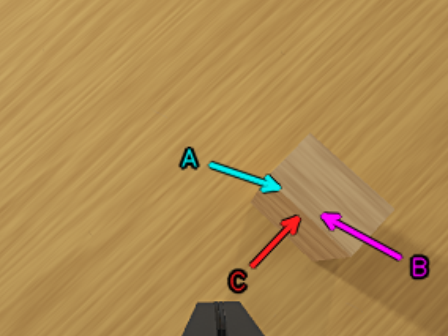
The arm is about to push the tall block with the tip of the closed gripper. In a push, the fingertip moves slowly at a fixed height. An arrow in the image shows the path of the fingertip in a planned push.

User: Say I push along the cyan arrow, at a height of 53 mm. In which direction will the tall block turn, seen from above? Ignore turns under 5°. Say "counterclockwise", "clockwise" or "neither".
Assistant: neither
